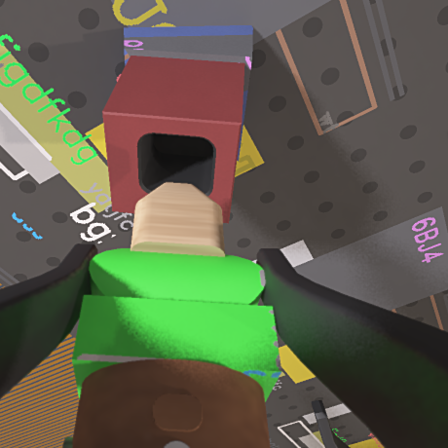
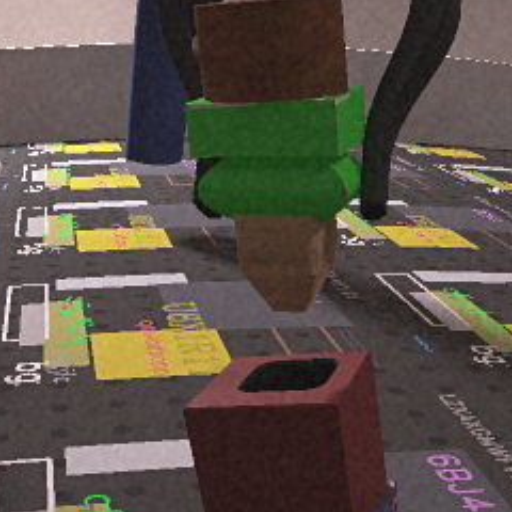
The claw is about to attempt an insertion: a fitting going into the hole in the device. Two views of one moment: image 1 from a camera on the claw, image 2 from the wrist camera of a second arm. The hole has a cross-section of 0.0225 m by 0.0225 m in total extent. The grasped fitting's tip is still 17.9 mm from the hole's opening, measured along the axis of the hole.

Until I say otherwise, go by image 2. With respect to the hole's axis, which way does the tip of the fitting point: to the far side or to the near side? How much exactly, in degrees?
Far side, 6 degrees
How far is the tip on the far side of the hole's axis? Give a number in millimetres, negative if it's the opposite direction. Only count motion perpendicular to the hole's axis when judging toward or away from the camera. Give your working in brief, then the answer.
Image 2: tip at (292, 305), hole at (289, 374)
Image 1: tip at (177, 195), hole at (175, 167)
Let g be the gap along the axis, d the offset away from image 2's camera, and s the offset to the right in image 2
s ≈ 3.8 mm
In image 2 it looks 17.8 mm out along the axis: 0.95 g + 0.32 d = 17.8
In image 1 it looks 7.4 mm out along the axis: 0.6 g - 0.71 d - 0.38 s = 7.4
Solving: g = 17.9 mm, d = 2.6 mm
=> +2.6
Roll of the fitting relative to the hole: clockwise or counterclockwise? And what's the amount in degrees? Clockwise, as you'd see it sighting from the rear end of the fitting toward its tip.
Clockwise, 4 degrees
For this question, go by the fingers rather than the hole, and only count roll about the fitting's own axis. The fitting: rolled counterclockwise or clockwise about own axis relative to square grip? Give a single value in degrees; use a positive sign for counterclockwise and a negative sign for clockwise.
-4
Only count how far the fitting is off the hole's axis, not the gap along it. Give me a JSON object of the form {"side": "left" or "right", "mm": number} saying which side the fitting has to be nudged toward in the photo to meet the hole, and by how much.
{"side": "left", "mm": 3.8}
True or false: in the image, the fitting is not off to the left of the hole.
True
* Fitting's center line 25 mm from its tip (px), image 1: (175, 267)
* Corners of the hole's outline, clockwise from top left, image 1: (139, 133), (214, 140), (209, 198), (141, 192)
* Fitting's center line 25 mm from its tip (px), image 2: (285, 213)
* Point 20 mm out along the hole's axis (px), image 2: (277, 302)
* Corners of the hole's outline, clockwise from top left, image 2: (263, 362), (340, 358), (319, 388), (236, 391)
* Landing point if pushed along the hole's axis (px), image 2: (303, 369)
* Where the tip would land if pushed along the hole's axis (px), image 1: (185, 158)
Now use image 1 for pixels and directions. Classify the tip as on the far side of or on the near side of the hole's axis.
Near side
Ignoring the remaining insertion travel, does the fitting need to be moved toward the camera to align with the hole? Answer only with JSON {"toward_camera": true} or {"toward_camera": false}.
{"toward_camera": false}
